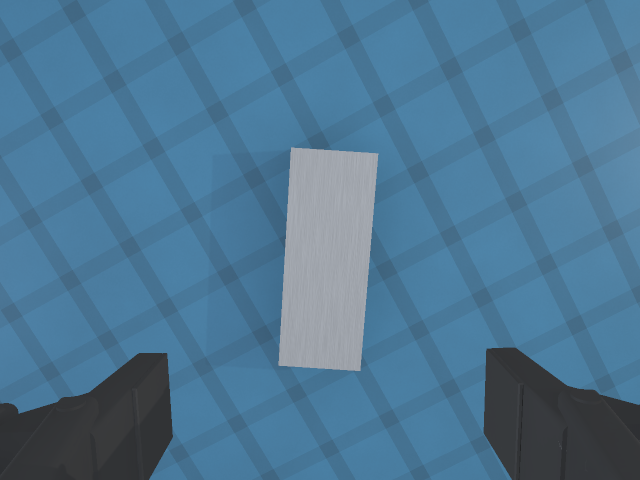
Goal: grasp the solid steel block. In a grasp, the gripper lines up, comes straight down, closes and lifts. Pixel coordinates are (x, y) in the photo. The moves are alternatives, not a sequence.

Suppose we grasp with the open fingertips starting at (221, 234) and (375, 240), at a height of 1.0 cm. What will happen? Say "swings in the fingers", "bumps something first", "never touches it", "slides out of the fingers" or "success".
success

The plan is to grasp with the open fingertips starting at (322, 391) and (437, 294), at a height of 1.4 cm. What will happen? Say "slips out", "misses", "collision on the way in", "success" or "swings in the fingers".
slips out

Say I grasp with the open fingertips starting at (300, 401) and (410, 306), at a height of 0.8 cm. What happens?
It slips out as the fingers close.

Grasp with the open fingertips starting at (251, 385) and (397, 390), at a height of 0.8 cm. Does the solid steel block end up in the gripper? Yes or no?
No

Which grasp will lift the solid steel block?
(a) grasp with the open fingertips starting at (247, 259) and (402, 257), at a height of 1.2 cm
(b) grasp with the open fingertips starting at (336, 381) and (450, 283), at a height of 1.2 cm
(a)

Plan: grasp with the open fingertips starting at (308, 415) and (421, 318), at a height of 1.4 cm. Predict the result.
It slips out as the fingers close.

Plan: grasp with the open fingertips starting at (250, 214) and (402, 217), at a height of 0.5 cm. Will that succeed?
Yes

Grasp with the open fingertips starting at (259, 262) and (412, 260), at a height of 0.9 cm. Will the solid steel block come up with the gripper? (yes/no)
yes

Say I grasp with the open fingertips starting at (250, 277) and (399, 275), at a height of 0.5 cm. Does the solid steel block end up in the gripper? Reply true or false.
true

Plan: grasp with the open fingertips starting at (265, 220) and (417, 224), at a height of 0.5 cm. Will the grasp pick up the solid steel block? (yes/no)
yes
